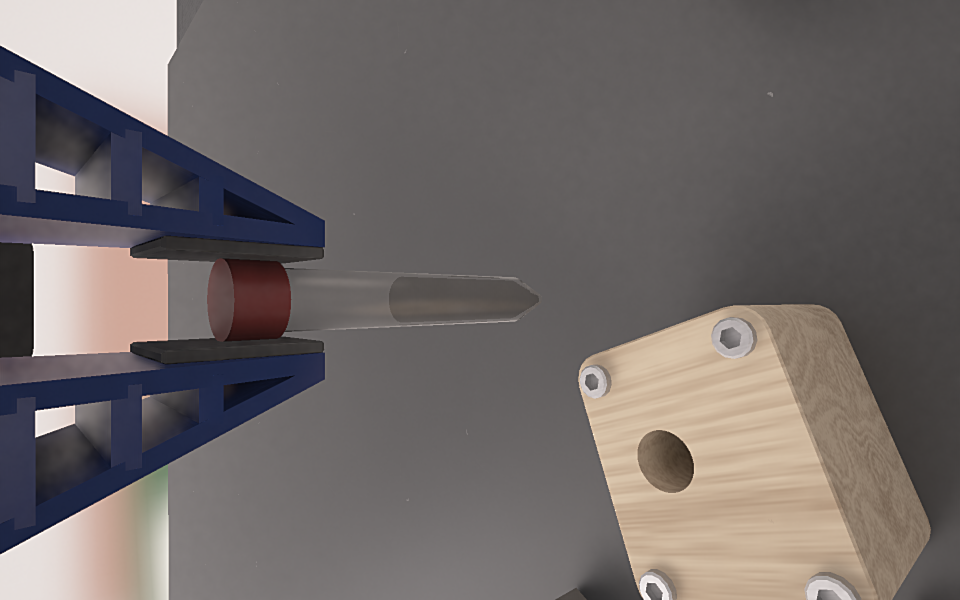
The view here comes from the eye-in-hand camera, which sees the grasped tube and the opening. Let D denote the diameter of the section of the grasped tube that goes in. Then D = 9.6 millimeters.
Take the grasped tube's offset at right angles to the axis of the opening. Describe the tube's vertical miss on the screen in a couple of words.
Too far up
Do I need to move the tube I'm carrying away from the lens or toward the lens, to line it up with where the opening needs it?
I need to move it toward the lens.
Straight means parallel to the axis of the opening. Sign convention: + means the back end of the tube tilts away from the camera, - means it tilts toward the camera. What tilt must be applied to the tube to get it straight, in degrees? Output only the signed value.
+2.5
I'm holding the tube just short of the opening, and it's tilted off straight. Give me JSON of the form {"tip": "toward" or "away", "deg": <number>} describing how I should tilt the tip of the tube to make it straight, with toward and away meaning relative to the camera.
{"tip": "toward", "deg": 2.5}
